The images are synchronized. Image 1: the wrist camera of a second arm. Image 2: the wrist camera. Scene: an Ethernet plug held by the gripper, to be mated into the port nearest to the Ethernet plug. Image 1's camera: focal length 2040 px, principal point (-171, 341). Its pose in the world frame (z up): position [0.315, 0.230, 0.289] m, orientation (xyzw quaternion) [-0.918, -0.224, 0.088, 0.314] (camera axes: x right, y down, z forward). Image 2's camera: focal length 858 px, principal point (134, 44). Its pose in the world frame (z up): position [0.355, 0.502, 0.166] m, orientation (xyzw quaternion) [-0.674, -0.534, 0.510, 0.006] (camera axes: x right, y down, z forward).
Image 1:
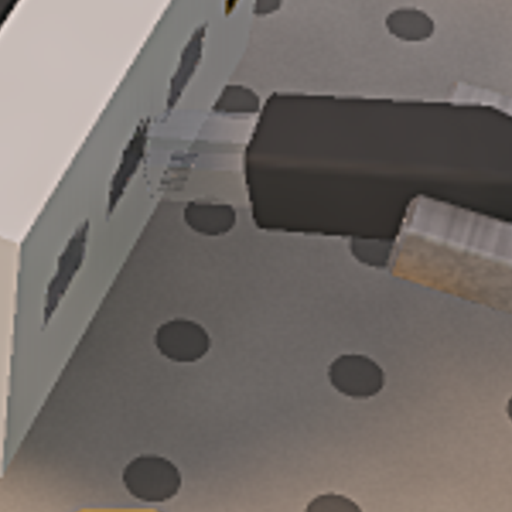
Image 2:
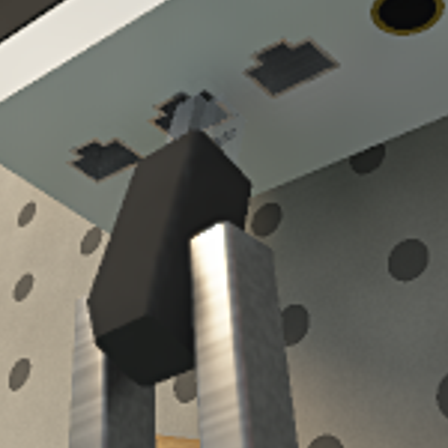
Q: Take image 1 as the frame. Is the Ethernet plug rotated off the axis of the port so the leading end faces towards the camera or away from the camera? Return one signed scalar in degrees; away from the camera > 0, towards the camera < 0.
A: +9.3
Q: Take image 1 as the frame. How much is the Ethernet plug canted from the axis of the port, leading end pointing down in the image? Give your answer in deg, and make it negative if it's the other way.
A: +14.3
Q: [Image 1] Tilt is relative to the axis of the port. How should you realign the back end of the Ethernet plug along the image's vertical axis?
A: Tilt it down
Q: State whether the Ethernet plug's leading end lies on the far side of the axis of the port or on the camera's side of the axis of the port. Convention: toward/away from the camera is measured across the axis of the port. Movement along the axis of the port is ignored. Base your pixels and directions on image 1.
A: Far side
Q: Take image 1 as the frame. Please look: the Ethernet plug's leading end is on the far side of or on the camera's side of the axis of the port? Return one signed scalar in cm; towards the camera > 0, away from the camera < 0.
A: -0.3
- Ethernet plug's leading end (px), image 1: (158, 153)
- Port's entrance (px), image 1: (128, 167)
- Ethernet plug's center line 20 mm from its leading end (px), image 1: (298, 163)
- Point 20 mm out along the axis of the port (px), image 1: (263, 215)
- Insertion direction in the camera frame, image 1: [-0.88, -0.36, 0.30]
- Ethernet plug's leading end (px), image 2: (208, 120)
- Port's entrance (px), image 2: (191, 118)
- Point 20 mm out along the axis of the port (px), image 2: (186, 213)
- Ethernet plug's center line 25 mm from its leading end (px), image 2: (182, 216)
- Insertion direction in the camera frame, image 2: [0.09, -0.71, 0.69]
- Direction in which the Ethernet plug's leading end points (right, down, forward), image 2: [0.22, -0.49, 0.84]
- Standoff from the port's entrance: 0.3 cm
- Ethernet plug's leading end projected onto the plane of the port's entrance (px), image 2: (208, 108)
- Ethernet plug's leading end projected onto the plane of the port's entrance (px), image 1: (139, 146)
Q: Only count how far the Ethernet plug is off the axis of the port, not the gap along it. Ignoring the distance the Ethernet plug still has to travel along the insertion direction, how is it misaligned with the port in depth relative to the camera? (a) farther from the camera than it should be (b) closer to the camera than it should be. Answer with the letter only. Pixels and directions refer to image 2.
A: b
